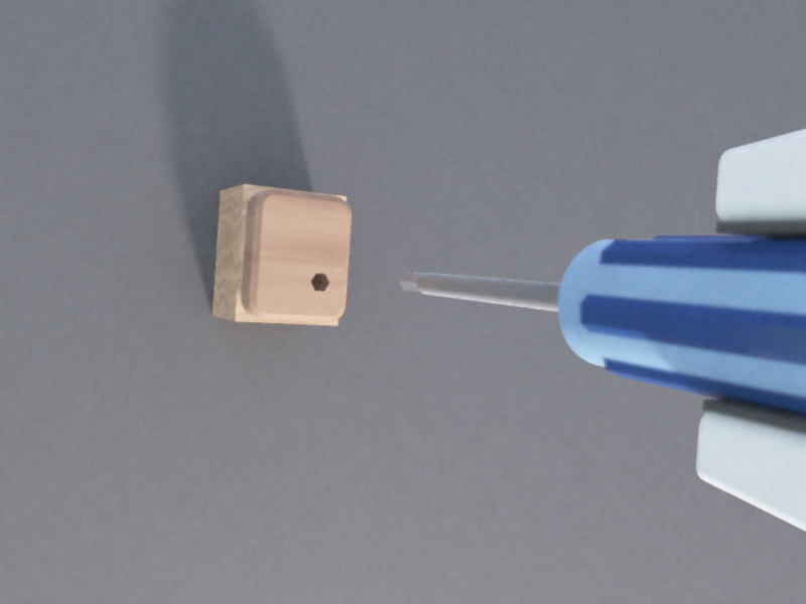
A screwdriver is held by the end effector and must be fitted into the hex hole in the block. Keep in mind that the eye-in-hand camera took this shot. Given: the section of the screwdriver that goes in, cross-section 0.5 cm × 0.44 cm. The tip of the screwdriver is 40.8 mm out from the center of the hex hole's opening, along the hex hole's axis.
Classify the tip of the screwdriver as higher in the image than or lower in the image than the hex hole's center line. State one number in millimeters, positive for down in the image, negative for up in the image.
-1
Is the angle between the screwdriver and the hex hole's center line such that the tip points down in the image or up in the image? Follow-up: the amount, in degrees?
up, 1.6 degrees
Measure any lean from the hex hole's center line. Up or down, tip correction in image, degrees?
Down 1.6°
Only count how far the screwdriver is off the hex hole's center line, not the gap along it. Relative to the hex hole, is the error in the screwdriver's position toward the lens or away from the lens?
Away from the lens
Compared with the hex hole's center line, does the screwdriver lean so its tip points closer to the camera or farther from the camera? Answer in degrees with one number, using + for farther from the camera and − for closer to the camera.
1.0
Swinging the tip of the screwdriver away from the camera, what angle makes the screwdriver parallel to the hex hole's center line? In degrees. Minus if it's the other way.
-1.0
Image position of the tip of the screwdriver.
(407, 281)
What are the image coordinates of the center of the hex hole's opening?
(320, 282)
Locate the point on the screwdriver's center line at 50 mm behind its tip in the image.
(524, 293)
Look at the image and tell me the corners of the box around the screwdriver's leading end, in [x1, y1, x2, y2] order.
[398, 272, 416, 290]
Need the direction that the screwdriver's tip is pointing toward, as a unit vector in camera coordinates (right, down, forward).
[-0.44, -0.07, 0.90]
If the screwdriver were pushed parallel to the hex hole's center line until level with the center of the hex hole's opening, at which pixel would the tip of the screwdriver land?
(341, 278)
